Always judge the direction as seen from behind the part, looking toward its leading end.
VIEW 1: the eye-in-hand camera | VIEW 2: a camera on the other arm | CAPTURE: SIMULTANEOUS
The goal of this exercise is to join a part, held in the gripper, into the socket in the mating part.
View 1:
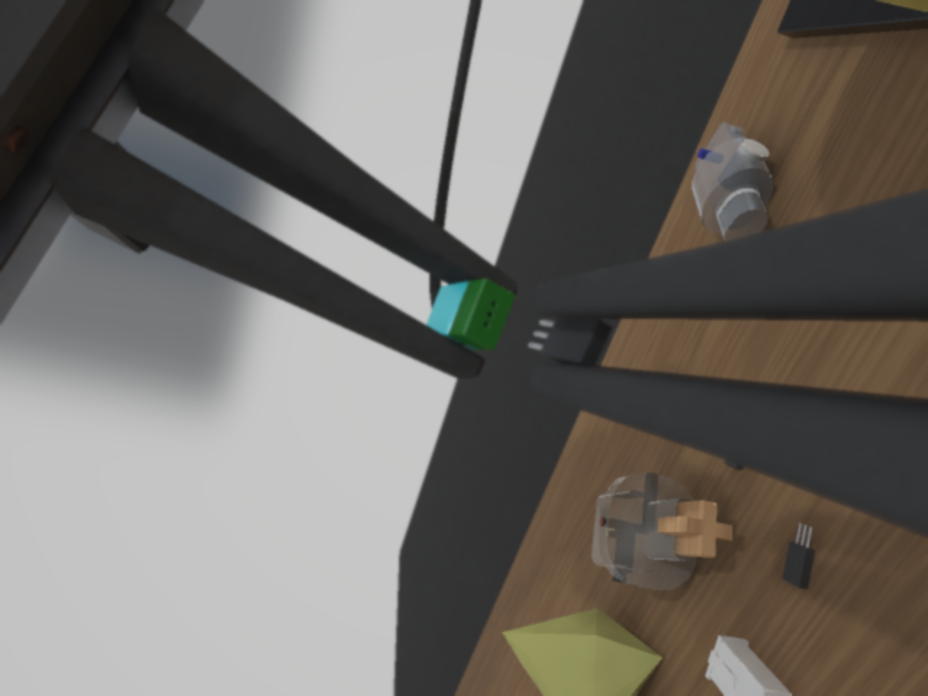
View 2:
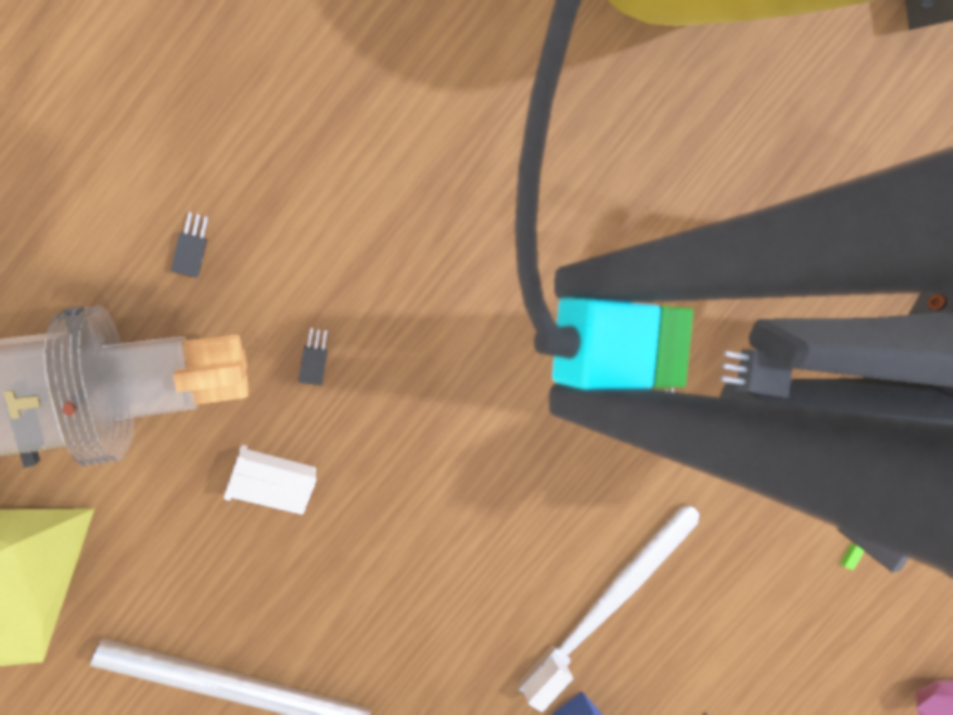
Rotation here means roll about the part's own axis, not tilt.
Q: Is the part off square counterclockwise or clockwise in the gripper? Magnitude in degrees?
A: Clockwise, 23°
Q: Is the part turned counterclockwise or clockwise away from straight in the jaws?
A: Clockwise
